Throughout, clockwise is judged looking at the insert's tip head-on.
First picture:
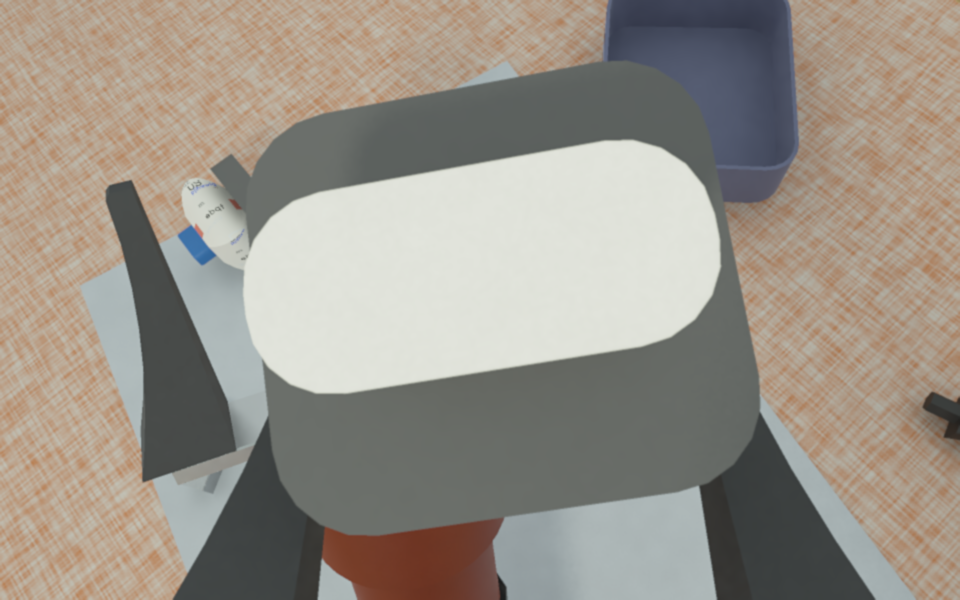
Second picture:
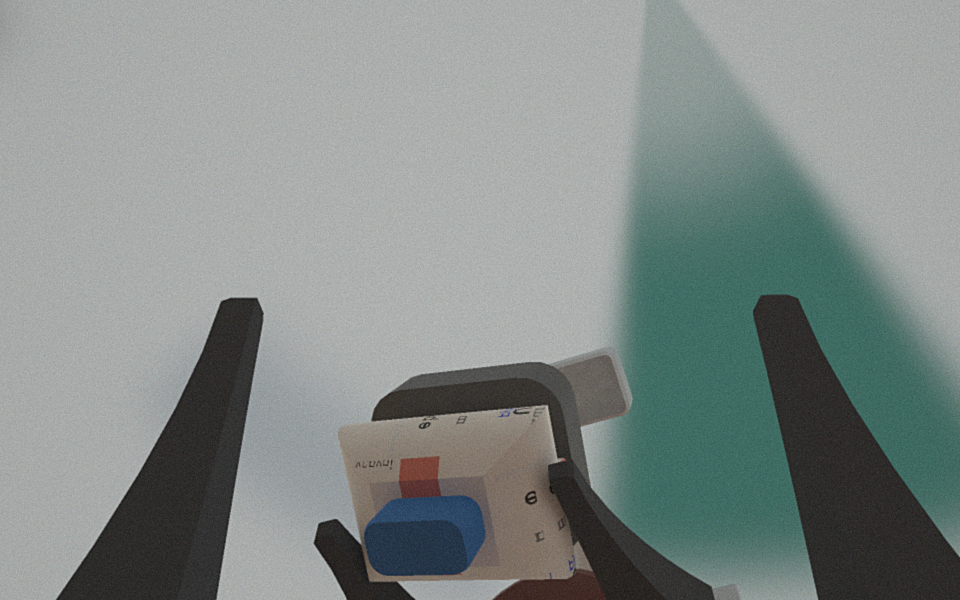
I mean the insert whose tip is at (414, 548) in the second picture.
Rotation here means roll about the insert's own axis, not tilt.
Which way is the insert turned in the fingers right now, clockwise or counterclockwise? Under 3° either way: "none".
Clockwise
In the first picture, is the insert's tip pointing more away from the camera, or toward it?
Away
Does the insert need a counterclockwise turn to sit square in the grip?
Yes
